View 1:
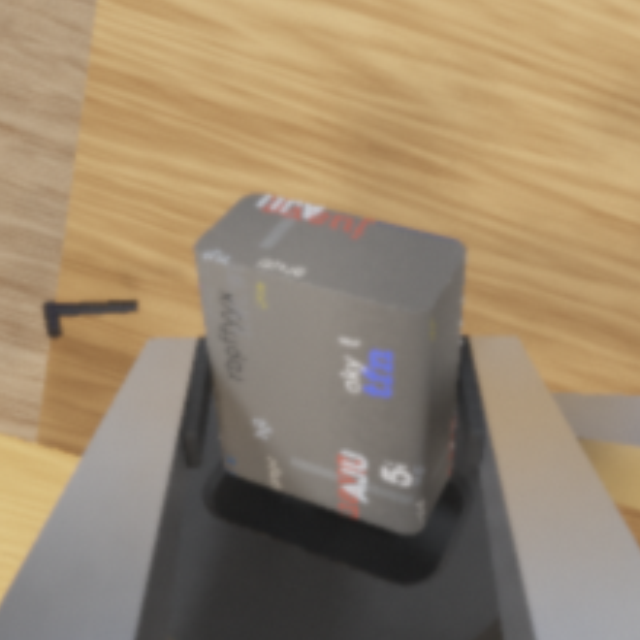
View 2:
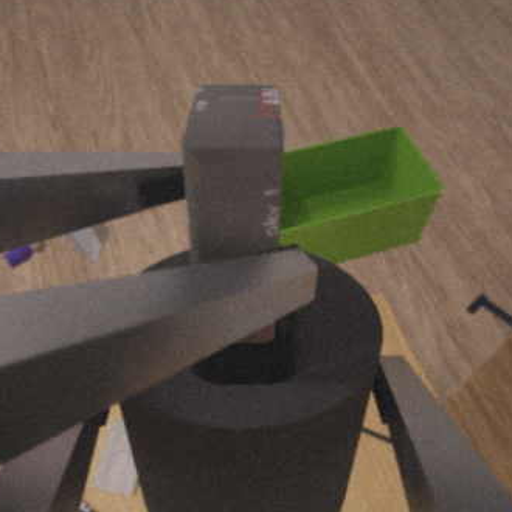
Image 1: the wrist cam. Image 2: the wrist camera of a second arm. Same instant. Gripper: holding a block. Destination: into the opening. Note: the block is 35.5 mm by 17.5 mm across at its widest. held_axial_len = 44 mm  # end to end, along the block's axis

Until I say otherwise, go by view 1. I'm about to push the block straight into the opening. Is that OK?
Yes. It's lined up and straight, so slide it straight in.
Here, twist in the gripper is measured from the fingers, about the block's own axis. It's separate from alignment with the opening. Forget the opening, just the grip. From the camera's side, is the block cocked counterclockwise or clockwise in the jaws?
clockwise
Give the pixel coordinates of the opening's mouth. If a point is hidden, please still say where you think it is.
(337, 492)
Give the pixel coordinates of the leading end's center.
(337, 465)
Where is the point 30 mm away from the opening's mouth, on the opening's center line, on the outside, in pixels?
(335, 364)
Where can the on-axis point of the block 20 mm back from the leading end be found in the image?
(334, 375)
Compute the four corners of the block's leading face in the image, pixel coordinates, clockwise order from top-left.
(268, 400), (456, 461), (417, 539), (217, 468)
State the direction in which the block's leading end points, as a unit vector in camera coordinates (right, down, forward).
[0.02, 0.79, 0.61]
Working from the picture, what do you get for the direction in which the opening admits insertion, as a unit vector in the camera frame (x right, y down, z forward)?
[0.00, 0.79, 0.62]
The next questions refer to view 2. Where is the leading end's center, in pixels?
(237, 294)
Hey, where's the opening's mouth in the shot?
(245, 320)
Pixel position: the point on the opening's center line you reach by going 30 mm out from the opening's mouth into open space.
(245, 219)
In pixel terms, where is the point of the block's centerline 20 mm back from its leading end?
(236, 222)
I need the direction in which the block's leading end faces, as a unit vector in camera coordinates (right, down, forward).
[0.00, 0.76, 0.65]
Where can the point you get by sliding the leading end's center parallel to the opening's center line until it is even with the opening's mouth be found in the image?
(237, 323)
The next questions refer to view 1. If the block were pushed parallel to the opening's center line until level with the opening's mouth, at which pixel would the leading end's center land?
(337, 502)
